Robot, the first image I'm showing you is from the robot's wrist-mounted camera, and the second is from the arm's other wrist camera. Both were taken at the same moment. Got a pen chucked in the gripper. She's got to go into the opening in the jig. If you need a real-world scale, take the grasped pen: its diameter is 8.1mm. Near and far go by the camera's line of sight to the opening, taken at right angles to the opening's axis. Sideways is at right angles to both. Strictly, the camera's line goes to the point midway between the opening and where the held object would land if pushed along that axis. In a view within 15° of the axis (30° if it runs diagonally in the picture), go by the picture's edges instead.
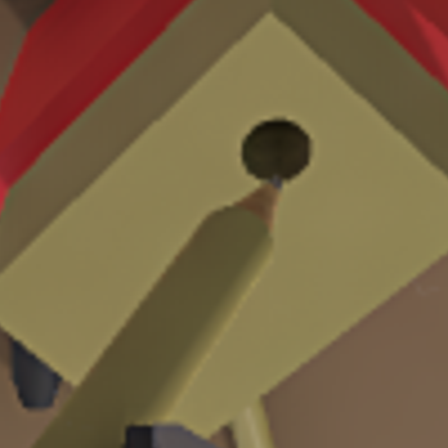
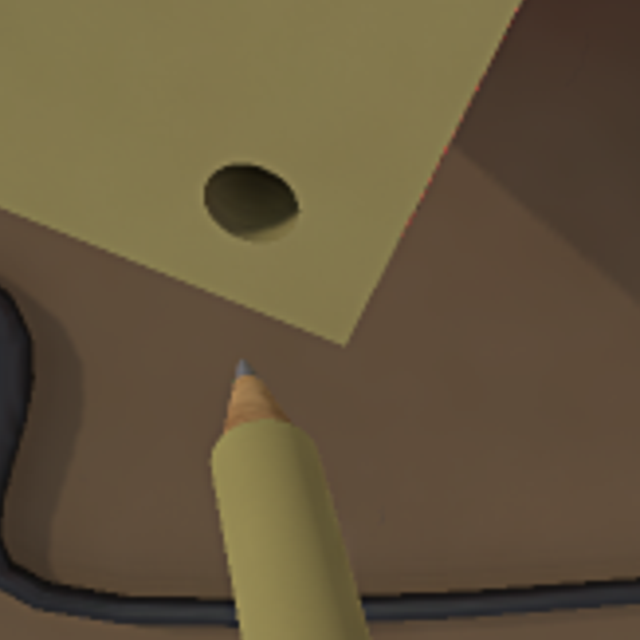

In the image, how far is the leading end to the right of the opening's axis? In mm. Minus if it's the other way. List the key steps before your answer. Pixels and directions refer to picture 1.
Leading end at (279, 178), opening at (276, 151)
Gap along the axis ≈ 20.2 mm
Pushed straight in, it lands at (279, 107)
Its miss has a component of 3.4 px to the right
Scale that way ≈ 8.35 px/mm
Offset = 3.4 / 8.35 = 0.4 mm
=> 0.4
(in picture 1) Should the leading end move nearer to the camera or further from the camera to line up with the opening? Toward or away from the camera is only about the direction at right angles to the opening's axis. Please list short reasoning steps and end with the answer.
Picture 1: leading end at (279, 178), opening at (276, 151)
Picture 2: leading end at (243, 364), opening at (252, 204)
Let g be the gap along the axis, d the offset away from picture 1's camera, and s the offset to the right in picture 1
s ≈ 0.4 mm
In picture 1 it looks 3.0 mm out along the axis: 0.41 g + 0.91 d = 3.0
In picture 2 it looks 14.0 mm out along the axis: 0.5 g - 0.63 d + 0.6 s = 14.0
Solving: g = 20.2 mm, d = -5.8 mm
=> Further
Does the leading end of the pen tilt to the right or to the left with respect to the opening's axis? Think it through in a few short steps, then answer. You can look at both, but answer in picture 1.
Leading end at (279, 178)
50 mm back along its center line: (118, 409)
If it were straight, that would be at (279, 435)
The difference has a component of 161.1 px to the left
At about 11.86 px/mm, that's 161.1 / 11.86 = 13.6 mm
Its tail end leans asin(13.6 / 50) = 16° that way, so its leading end points to the right
=> Right
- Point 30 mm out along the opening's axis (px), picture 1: (275, 267)
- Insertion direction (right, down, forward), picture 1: [0.20, -0.58, 0.79]
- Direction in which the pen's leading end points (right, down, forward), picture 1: [0.46, -0.53, 0.71]
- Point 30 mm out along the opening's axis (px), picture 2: (191, 372)
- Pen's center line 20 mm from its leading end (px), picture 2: (271, 484)
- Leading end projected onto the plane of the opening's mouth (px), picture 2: (277, 254)
